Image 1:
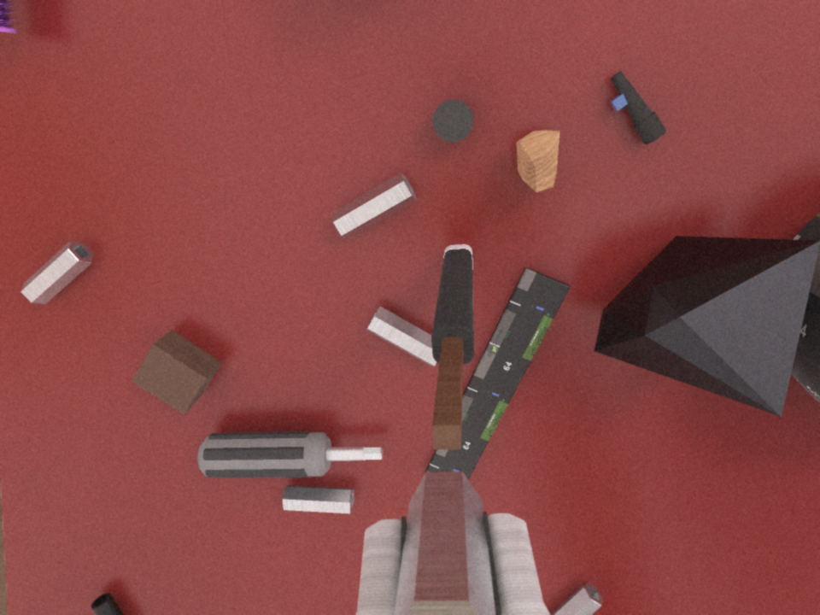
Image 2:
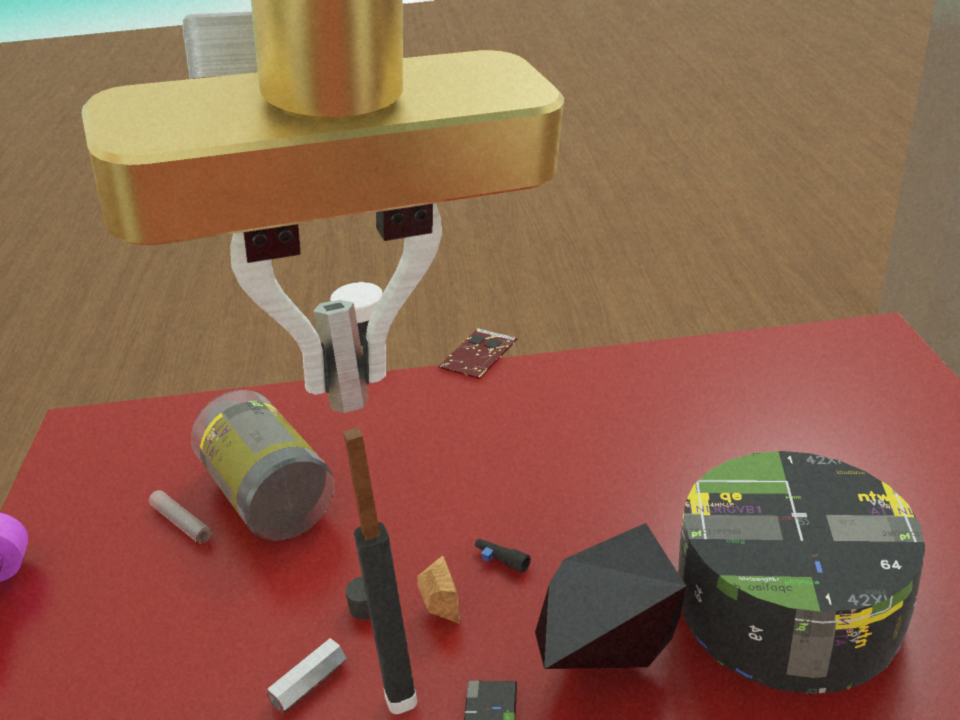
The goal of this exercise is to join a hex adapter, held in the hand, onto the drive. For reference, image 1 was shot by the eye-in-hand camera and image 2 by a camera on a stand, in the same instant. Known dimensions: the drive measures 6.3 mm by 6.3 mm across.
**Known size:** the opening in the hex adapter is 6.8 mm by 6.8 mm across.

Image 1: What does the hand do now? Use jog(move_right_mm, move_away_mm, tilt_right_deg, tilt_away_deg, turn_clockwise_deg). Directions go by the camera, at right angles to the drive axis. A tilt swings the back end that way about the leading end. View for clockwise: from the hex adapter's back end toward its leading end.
jog(-0.7, -4.2, -1, 10, 0)
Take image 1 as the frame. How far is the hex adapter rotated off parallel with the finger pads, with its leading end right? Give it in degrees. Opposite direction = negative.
2
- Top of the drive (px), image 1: (446, 437)
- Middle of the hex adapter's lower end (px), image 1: (445, 500)
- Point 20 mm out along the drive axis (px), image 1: (442, 493)
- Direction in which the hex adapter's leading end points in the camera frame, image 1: [0.07, -0.17, 0.98]
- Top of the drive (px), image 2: (352, 433)
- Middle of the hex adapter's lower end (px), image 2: (350, 404)
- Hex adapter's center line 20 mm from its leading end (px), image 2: (341, 355)
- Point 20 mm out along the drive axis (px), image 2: (345, 391)
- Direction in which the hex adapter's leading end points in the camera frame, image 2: [0.09, 0.91, 0.40]
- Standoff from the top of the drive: 0.0167 m
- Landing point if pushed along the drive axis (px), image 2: (356, 439)
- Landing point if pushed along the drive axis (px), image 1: (448, 453)
